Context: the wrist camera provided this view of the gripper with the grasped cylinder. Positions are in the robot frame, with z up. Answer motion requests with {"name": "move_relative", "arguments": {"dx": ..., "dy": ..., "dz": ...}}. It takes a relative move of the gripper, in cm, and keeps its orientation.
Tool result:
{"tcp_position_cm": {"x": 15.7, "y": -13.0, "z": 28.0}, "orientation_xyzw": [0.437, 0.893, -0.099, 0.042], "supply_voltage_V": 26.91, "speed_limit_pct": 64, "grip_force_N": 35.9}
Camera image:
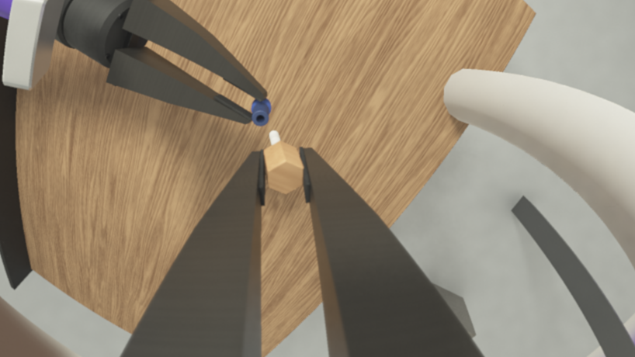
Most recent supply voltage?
26.91 V
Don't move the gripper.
{"name": "move_relative", "arguments": {"dx": 0.0, "dy": 0.0, "dz": 0.0}}
